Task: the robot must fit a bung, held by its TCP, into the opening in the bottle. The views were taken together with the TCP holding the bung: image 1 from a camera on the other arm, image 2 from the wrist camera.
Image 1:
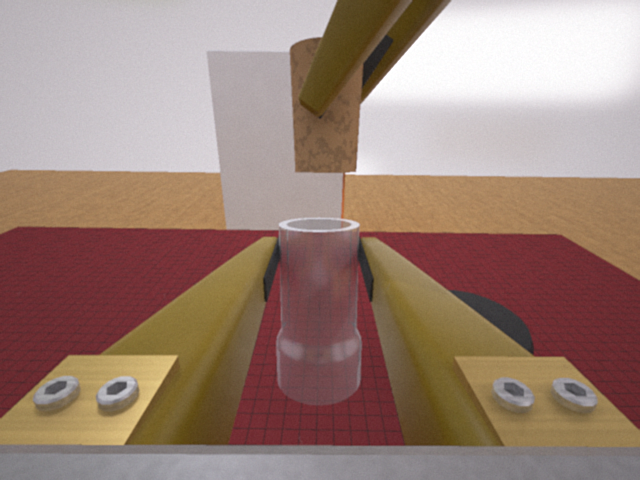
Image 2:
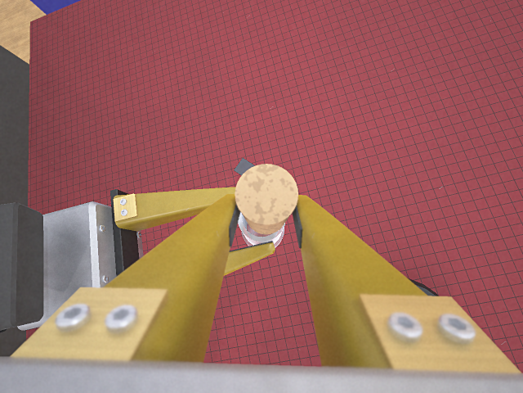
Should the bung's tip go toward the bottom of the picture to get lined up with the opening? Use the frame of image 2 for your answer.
No

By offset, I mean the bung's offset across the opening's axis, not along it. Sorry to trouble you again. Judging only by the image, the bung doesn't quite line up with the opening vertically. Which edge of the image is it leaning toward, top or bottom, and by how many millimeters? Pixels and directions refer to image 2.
Bottom, 2.1 mm

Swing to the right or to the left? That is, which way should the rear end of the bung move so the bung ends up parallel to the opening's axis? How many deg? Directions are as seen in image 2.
0 degrees
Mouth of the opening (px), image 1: (319, 223)
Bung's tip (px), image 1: (325, 172)
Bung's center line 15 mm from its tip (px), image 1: (326, 133)
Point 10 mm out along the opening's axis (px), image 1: (319, 199)
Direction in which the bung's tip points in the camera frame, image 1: [0.00, 0.98, 0.22]
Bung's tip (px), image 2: (266, 213)
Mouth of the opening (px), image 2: (261, 217)
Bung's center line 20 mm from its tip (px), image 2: (266, 206)
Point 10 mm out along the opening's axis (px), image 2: (261, 214)
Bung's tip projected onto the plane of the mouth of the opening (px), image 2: (266, 220)
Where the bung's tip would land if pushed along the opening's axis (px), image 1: (325, 222)
